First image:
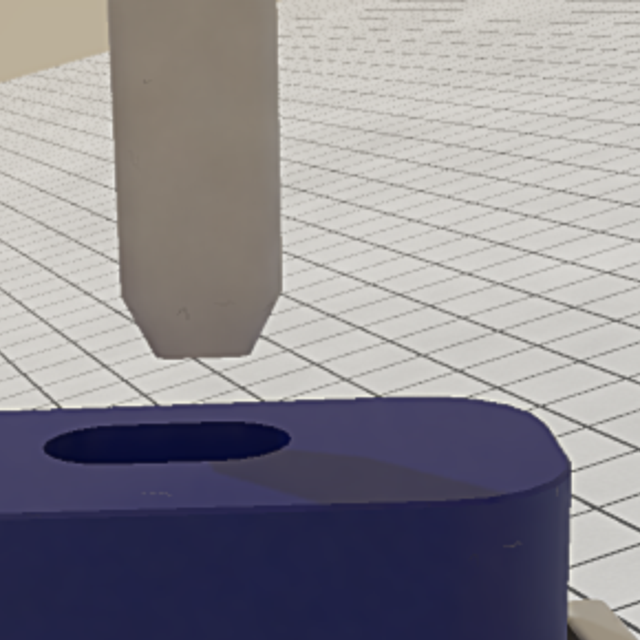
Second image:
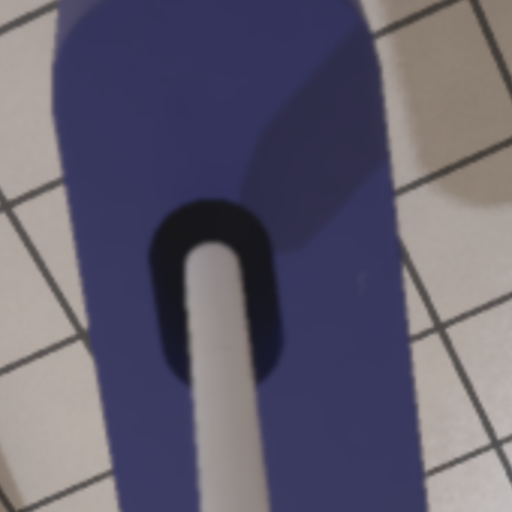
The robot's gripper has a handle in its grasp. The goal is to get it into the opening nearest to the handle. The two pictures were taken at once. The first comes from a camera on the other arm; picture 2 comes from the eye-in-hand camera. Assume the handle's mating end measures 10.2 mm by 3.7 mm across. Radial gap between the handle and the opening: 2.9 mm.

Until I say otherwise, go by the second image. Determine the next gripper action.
Roll the handle 3 degrees counterclockwise, as seen from its tail end. Move the handle 2.6 mm to the far side. Then slide it straight in.
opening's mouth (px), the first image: [165, 442]
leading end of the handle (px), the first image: [203, 354]
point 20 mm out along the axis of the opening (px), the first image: [153, 130]
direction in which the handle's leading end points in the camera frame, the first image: [0.07, 0.95, 0.30]
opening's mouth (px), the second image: [216, 299]
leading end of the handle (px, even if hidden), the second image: [214, 292]
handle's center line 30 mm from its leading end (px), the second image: [229, 452]
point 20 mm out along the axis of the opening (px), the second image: [226, 397]
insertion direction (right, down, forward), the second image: [-0.07, -0.44, 0.89]
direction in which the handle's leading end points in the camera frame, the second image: [-0.07, -0.44, 0.89]
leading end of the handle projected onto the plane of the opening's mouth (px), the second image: [212, 267]
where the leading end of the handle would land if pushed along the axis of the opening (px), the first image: [205, 441]
